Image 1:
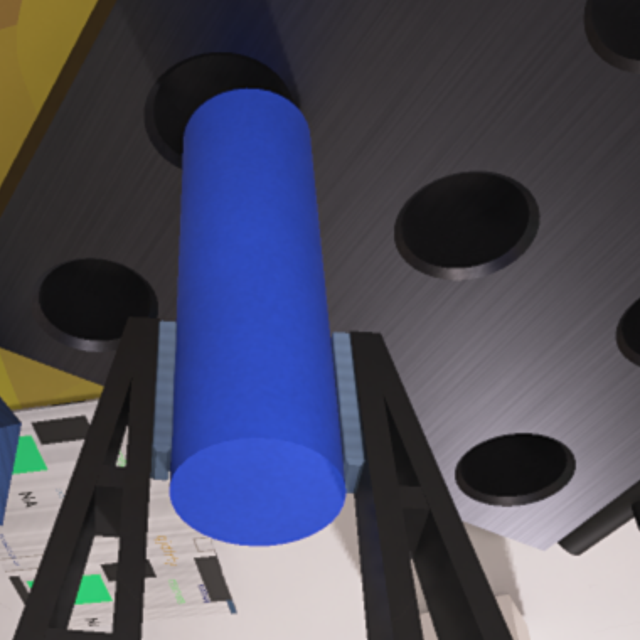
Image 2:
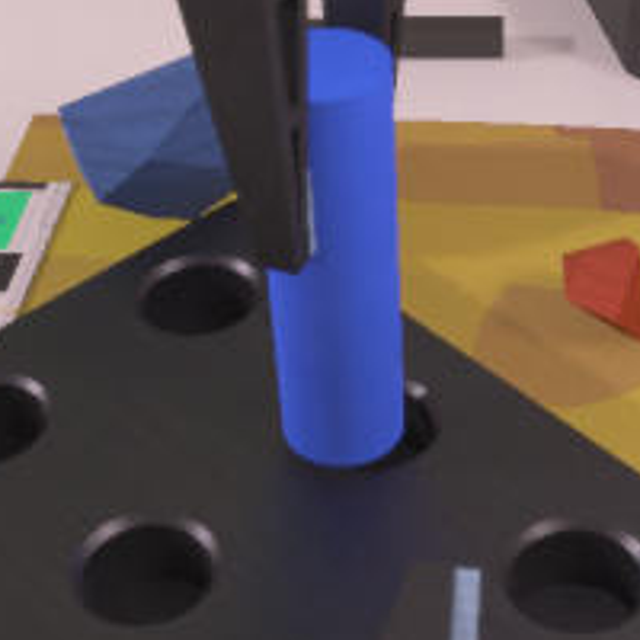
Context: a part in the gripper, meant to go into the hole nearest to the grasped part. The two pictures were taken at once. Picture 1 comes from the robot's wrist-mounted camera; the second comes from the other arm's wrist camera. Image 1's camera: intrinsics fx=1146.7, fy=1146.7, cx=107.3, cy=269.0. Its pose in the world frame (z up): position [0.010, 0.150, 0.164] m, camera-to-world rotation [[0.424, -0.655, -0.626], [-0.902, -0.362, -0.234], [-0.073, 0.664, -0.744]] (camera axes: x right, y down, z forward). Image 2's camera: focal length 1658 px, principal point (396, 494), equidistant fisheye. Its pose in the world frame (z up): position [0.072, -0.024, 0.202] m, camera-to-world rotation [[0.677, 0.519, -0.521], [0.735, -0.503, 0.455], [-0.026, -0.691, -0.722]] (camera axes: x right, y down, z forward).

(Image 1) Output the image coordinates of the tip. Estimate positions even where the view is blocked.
(246, 142)
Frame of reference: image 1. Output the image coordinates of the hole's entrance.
(218, 117)
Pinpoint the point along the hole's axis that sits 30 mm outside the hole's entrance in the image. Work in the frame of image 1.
(218, 243)
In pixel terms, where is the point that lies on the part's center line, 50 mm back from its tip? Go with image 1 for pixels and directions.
(253, 381)
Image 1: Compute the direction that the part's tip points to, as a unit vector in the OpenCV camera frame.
[0.07, -0.66, 0.74]
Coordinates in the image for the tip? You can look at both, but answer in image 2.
(343, 423)
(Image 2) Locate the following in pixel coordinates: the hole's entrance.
(370, 420)
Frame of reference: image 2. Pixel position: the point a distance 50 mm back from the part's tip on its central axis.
(326, 167)
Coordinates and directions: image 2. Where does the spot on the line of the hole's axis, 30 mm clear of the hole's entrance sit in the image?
(363, 276)
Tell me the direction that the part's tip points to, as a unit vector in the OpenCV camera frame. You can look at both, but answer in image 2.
[0.03, 0.69, 0.72]
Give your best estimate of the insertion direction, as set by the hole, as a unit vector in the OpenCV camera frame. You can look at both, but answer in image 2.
[0.03, 0.69, 0.72]
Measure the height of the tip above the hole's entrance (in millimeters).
2.5 mm
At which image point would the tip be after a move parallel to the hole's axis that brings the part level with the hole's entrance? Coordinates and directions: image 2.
(344, 434)
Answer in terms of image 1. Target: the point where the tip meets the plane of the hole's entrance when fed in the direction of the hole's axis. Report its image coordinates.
(246, 133)
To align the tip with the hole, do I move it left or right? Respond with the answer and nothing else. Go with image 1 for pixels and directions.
left
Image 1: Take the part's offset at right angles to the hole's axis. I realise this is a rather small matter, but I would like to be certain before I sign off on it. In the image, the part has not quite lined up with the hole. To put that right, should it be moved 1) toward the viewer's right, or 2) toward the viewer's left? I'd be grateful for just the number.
2
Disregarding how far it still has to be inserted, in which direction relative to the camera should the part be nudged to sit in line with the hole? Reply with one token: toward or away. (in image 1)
toward
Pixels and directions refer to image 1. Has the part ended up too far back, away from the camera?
Yes
